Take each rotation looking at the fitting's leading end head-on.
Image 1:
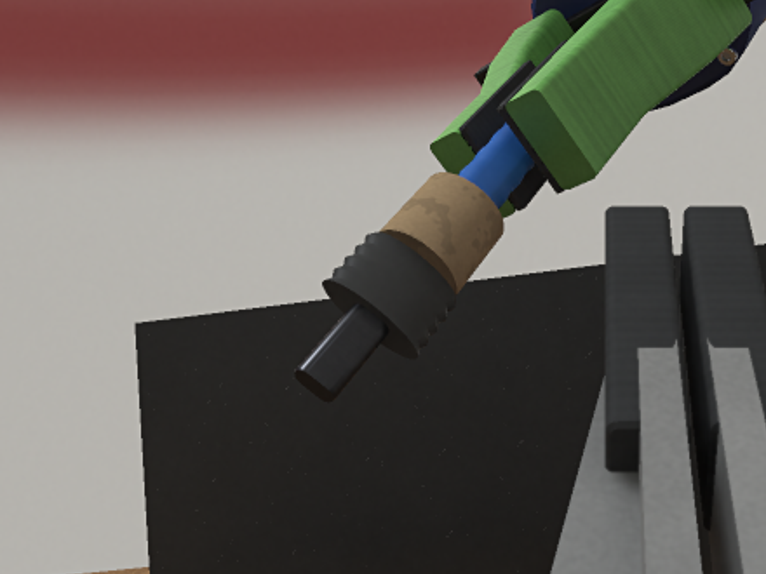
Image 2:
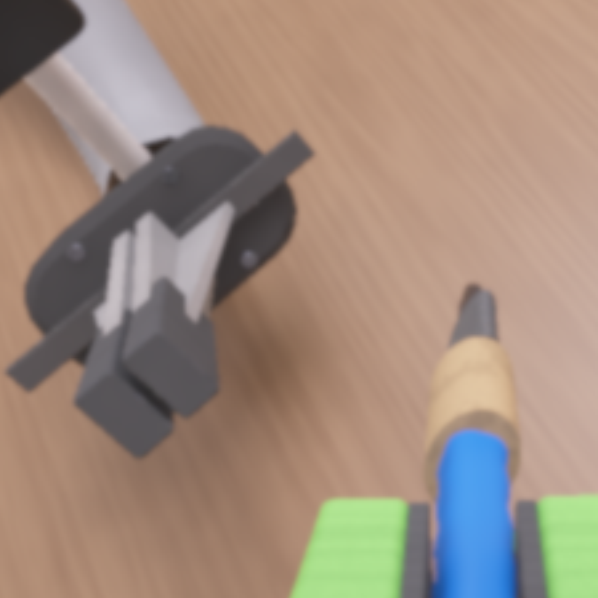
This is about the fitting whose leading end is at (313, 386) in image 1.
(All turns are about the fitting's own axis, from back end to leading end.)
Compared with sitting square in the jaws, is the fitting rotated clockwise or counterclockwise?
counterclockwise
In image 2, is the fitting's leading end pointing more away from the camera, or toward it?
away
